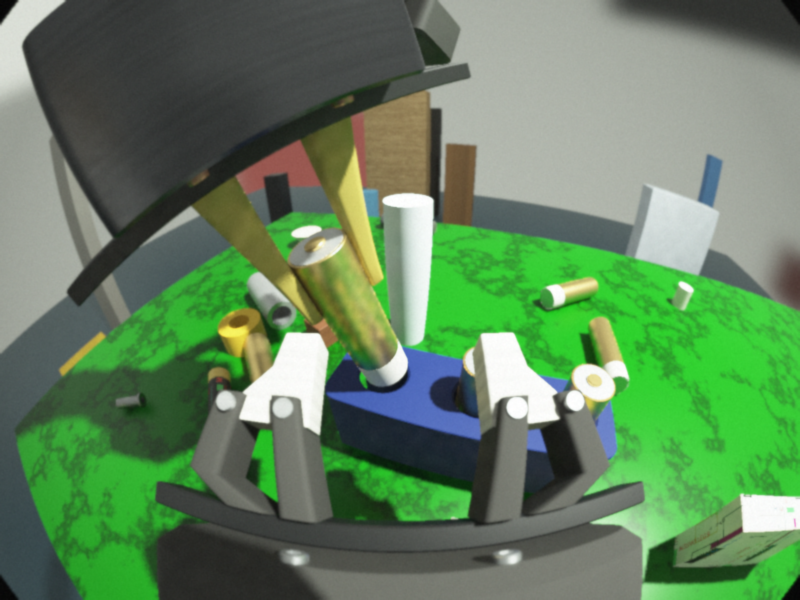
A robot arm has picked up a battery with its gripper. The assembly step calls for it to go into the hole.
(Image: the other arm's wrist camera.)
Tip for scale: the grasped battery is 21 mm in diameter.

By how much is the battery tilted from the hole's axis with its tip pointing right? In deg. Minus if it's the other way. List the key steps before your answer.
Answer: Tip at (385, 367)
50 mm back along its center line: (340, 290)
If it were straight, that would be at (380, 271)
The difference has a component of 39.8 px left
At about 2.77 px/mm, that's 39.8 / 2.77 = 14.4 mm
Its rear end leans asin(14.4 / 50) = 17° that way, so its tip points right
Answer: 17
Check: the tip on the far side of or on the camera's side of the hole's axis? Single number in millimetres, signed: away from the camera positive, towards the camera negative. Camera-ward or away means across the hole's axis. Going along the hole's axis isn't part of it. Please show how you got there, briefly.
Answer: Tip at (385, 367), hole at (383, 373)
Gap along the axis ≈ 5.6 mm
Pushed straight in, it lands at (386, 375)
Its miss has a component of 2.2 px towards the camera
Scale that way ≈ 1.52 px/mm
Offset = 2.2 / 1.52 = 1.4 mm
Answer: -1.4
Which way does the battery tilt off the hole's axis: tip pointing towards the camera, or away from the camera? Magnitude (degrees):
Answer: Away, 9°
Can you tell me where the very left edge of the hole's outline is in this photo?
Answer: (359, 374)
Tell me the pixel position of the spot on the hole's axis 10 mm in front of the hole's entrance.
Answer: (382, 358)
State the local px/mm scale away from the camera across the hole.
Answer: 1.5
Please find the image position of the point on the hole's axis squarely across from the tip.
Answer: (383, 365)
